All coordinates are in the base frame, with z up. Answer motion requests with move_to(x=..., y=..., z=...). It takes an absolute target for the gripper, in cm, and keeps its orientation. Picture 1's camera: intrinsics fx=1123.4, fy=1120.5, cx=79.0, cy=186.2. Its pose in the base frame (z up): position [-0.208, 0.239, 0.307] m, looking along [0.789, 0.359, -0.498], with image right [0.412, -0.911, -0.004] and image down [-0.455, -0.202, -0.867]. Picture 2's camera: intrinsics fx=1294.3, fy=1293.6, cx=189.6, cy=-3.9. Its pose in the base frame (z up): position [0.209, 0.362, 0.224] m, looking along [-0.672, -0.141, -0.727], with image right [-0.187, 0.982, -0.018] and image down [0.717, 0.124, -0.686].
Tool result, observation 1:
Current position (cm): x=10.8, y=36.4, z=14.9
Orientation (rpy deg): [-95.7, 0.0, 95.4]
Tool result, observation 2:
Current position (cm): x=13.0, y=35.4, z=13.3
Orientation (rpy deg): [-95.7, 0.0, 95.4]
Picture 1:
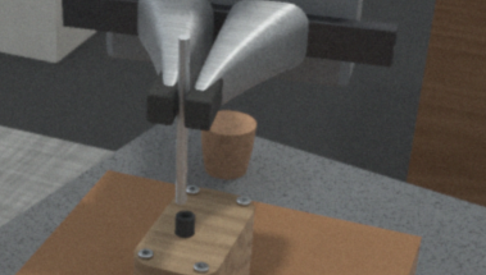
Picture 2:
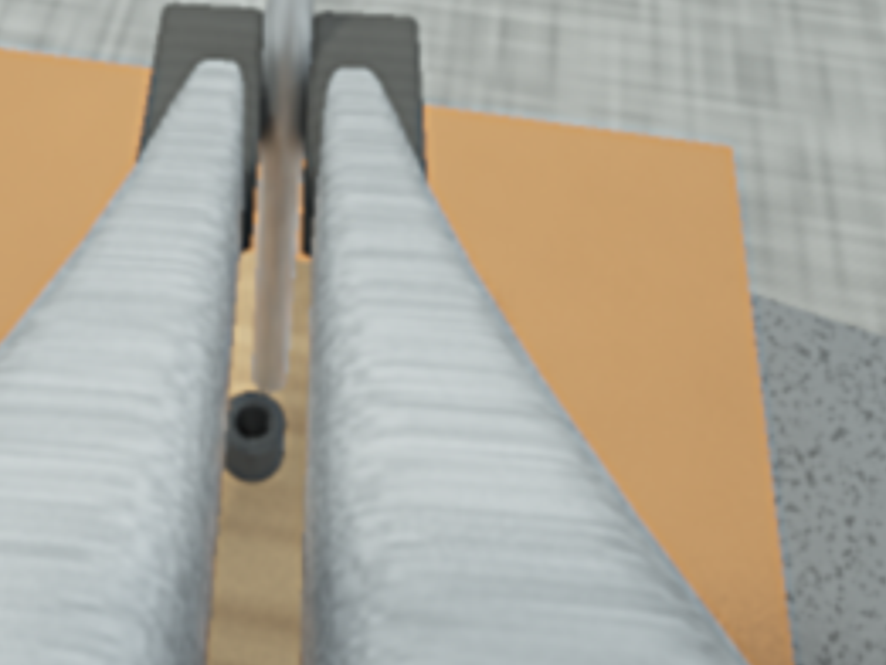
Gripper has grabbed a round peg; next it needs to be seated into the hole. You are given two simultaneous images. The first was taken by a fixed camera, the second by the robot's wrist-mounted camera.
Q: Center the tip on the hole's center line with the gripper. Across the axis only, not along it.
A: move_to(x=13.2, y=35.3, z=13.3)
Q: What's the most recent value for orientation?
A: [-95.7, 0.0, 95.4]
